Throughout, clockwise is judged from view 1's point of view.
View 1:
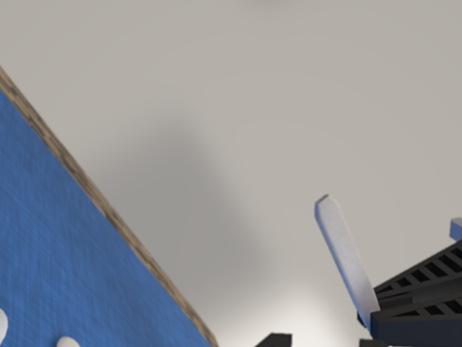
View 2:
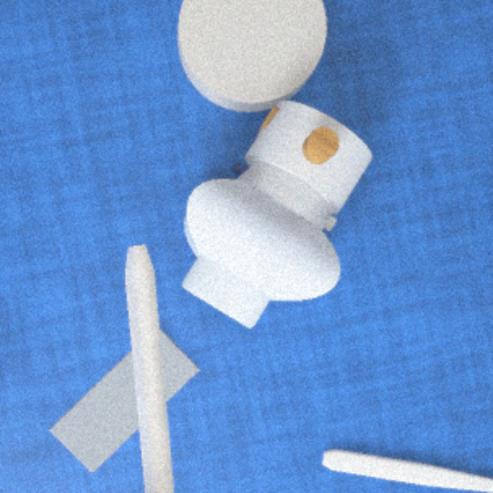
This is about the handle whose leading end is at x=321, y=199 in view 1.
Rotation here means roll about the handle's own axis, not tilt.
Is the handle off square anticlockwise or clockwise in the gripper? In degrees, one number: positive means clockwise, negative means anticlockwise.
-16
